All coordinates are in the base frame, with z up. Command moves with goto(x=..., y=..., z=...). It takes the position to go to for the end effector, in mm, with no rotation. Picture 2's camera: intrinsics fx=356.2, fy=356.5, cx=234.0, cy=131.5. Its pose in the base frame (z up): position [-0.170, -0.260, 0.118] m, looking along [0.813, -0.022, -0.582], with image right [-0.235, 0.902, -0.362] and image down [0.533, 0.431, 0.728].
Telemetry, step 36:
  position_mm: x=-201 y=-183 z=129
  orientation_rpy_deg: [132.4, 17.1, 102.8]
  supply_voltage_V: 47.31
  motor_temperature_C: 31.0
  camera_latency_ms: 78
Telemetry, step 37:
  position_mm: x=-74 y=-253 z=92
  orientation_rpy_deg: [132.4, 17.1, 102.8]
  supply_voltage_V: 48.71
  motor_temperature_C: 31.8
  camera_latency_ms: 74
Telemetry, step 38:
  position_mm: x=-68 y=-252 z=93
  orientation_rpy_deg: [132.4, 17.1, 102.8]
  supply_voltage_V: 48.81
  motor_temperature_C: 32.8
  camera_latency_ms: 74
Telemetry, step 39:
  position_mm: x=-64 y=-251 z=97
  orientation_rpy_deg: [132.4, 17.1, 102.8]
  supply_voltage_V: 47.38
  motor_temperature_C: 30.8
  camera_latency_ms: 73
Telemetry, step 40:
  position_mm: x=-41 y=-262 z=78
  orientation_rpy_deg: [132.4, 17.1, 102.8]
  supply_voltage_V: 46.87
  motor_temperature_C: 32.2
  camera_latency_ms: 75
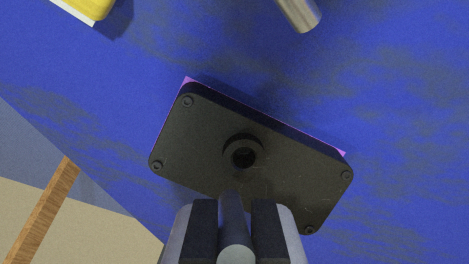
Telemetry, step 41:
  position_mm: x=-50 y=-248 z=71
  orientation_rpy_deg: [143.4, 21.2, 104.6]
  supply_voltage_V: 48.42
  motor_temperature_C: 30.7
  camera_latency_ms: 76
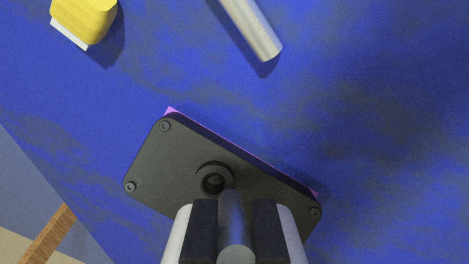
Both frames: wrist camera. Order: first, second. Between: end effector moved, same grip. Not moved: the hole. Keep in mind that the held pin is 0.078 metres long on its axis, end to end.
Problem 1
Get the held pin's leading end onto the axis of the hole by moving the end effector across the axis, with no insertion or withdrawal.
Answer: goto(x=-51, y=-257, z=71)
